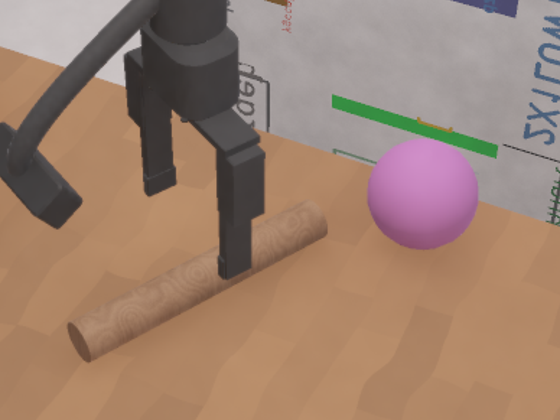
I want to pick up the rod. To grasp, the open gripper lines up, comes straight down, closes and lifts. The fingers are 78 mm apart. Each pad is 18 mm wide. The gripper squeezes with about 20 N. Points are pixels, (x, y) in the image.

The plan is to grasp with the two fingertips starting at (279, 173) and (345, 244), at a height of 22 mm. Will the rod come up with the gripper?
No.
